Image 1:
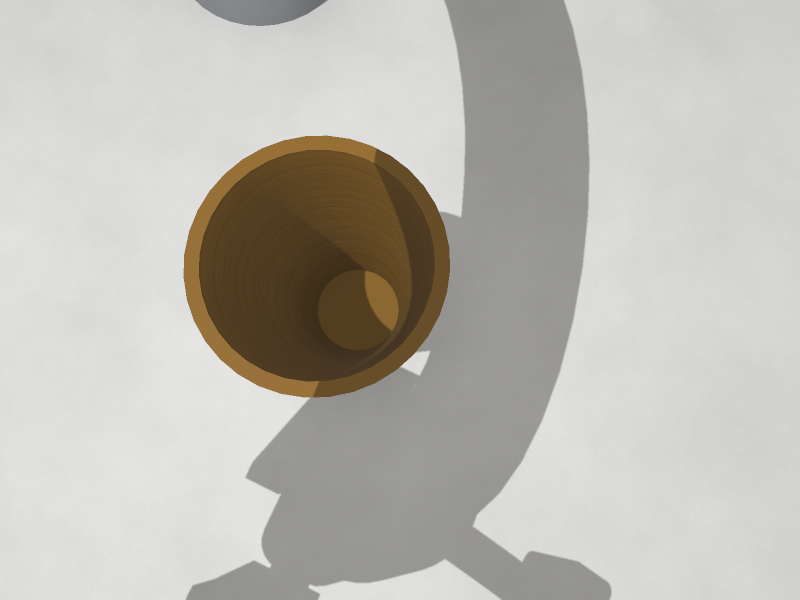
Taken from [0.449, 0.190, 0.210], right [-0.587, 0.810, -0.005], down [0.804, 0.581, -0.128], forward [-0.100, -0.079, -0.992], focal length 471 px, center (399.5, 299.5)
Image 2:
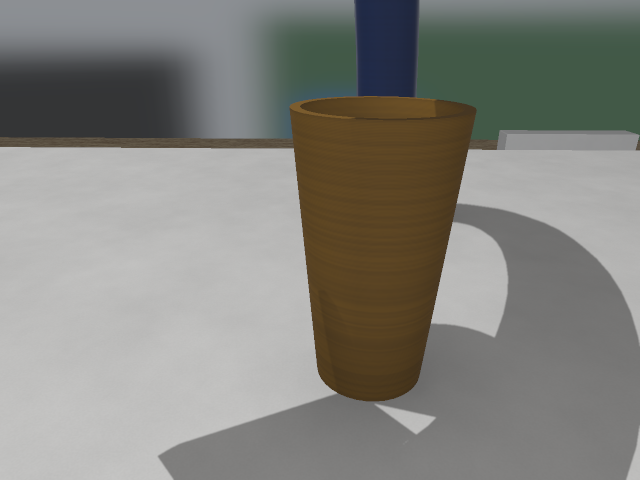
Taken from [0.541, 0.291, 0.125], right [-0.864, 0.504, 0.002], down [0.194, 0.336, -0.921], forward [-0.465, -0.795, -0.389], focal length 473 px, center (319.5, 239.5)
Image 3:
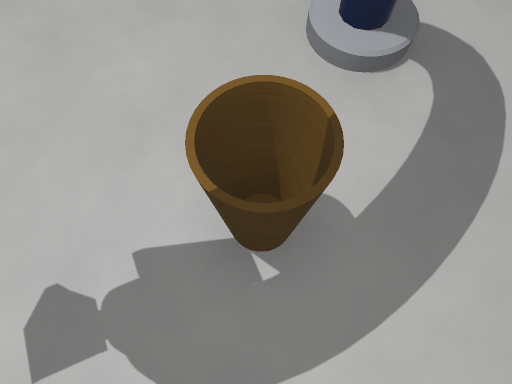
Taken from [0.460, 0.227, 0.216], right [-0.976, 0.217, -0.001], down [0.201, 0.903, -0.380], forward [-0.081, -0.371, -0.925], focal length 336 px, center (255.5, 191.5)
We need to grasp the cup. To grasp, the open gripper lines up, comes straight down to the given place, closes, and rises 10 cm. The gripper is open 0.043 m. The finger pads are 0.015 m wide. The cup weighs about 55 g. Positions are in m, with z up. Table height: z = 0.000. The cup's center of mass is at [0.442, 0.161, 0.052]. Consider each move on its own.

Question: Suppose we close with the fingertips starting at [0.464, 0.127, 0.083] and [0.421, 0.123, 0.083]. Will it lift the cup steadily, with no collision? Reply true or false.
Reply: false

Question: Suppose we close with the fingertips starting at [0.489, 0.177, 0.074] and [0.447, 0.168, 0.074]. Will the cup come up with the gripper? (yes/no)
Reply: yes

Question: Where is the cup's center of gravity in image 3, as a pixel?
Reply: [262, 190]

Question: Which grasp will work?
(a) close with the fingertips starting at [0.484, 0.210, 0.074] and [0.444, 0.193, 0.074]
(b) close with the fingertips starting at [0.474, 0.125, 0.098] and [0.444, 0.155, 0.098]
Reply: (b)

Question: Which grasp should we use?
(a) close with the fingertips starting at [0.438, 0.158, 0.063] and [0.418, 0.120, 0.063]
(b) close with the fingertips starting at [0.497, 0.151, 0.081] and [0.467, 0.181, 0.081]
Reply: (a)

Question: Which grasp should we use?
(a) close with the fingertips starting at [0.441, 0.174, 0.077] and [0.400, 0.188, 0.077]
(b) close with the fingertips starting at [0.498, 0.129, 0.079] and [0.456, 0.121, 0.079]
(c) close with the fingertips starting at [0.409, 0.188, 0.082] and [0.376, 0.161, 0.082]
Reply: (a)

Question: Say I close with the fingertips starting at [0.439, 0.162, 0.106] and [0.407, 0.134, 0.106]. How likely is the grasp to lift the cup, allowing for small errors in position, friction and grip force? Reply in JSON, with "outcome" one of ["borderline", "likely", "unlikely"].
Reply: {"outcome": "borderline"}
